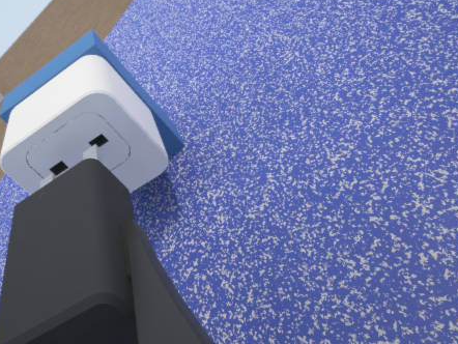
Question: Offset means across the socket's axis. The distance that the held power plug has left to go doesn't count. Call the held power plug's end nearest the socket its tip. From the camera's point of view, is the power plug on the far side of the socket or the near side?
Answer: The near side
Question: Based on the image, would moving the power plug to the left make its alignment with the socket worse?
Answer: Yes
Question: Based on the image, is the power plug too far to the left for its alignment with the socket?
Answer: Yes
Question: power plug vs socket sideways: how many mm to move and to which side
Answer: 3.3 mm, right
